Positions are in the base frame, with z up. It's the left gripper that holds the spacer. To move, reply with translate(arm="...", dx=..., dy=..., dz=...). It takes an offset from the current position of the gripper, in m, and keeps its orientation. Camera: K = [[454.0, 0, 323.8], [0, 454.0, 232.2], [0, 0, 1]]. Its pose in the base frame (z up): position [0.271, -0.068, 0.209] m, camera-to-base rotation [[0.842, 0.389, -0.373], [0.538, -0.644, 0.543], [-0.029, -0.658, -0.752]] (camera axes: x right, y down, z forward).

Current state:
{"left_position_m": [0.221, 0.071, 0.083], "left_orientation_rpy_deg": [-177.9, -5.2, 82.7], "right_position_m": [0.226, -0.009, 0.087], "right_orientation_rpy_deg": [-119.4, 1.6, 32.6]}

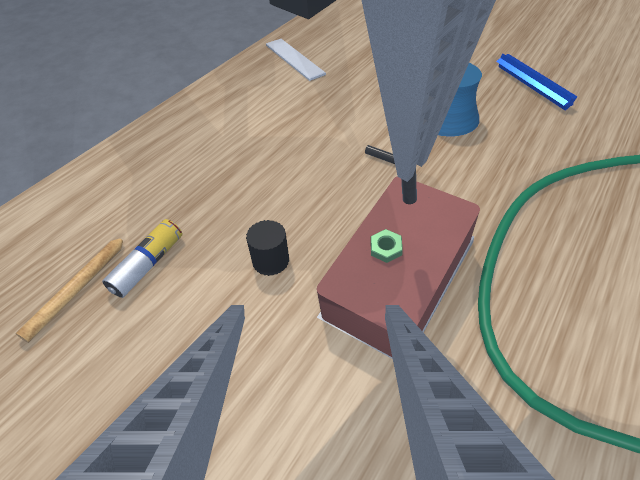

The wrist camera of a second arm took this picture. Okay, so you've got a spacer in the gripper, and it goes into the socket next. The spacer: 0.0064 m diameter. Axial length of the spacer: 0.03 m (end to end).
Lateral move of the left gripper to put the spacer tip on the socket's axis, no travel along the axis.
translate(arm="left", dx=-0.006, dy=-0.009, dz=-0.001)

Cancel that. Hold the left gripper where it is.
translate(arm="left", dx=0.000, dy=0.000, dz=0.000)
